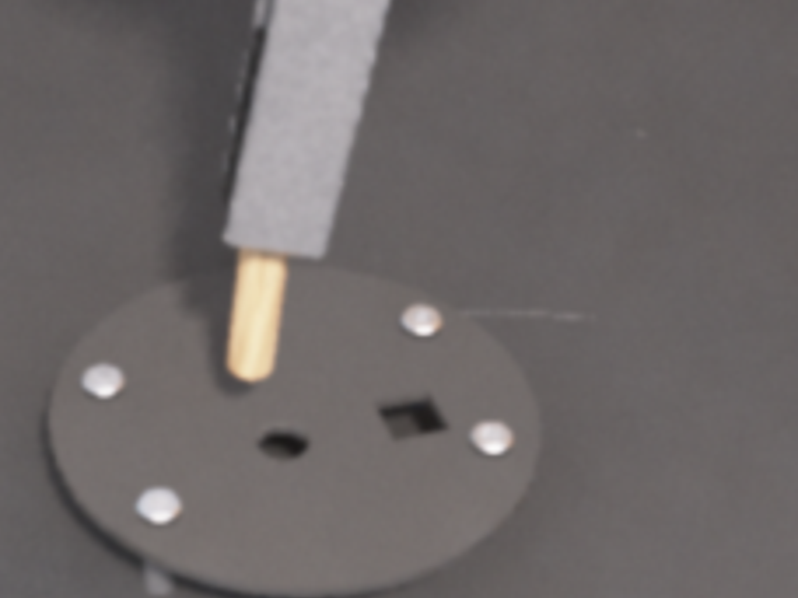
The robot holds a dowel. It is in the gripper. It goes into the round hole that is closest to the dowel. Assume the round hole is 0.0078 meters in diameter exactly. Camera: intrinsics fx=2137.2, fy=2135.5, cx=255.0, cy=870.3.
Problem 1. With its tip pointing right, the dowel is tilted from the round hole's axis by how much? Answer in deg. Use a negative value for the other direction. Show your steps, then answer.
Tip at [249, 362]
10 mm back along its center line: [256, 310]
If it were straight, that would be at [252, 306]
The difference has a component of 4.9 px right
At about 7.0 px/mm, that's 4.9 / 7.0 = 0.7 mm
Its tail end leans asin(0.7 / 10) = 4° that way, so its tip points left
Answer: -4
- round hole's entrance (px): [282, 441]
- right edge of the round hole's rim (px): [308, 442]
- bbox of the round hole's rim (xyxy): [257, 424, 308, 458]
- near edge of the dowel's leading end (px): [249, 378]
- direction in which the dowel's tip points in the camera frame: [-0.10, 0.55, 0.83]
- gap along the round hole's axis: 14.9 mm
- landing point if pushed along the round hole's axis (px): [247, 441]
